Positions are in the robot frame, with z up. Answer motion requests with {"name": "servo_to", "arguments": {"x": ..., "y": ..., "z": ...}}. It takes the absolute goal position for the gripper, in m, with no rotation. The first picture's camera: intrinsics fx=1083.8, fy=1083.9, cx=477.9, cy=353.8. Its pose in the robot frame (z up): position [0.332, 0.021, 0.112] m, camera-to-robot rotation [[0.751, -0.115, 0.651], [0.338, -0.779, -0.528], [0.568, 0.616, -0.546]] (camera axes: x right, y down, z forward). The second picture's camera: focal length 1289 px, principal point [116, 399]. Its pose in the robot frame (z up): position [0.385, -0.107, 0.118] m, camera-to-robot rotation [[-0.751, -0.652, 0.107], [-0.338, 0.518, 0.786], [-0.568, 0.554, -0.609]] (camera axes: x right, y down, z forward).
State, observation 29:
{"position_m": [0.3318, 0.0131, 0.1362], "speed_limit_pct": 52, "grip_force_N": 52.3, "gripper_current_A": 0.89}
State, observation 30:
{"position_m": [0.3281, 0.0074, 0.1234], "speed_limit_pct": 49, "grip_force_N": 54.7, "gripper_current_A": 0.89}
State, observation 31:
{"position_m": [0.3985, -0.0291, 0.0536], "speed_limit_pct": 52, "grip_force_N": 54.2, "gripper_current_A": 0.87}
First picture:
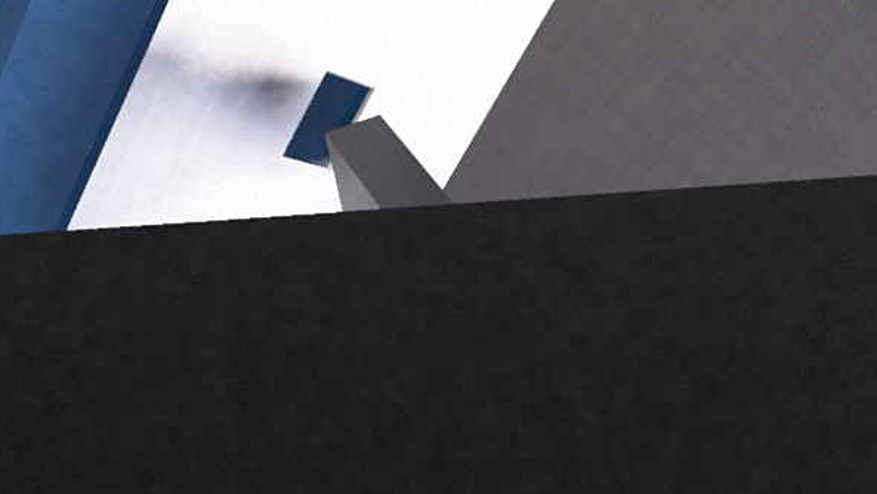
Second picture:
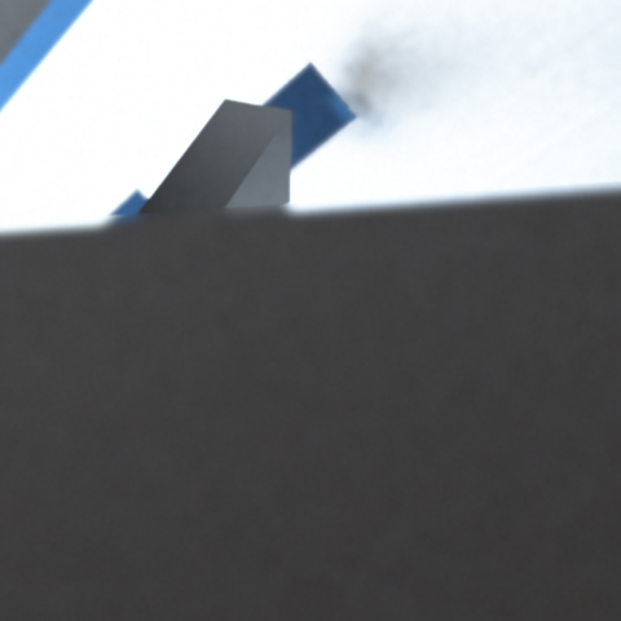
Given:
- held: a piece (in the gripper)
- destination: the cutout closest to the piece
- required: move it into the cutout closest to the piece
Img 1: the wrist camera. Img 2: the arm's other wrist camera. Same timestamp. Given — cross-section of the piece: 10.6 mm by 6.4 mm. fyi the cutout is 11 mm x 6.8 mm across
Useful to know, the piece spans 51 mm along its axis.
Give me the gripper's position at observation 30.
[0.3281, 0.0074, 0.1234]
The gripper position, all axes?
[0.3985, -0.0291, 0.0536]
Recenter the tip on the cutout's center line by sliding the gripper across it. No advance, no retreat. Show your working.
Now at [0.3985, -0.0291, 0.0536]
Move by [0.0001, 0.0007, 0.0000]
x: 0.3985 + 0.0001 = 0.3986
y: -0.0291 + 0.0007 = -0.0284
z: 0.0536 + 0.0000 = 0.0536
Final answer: {"name": "servo_to", "arguments": {"x": 0.3986, "y": -0.0284, "z": 0.0536}}
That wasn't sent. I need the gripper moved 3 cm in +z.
{"name": "servo_to", "arguments": {"x": 0.3985, "y": -0.0291, "z": 0.0836}}
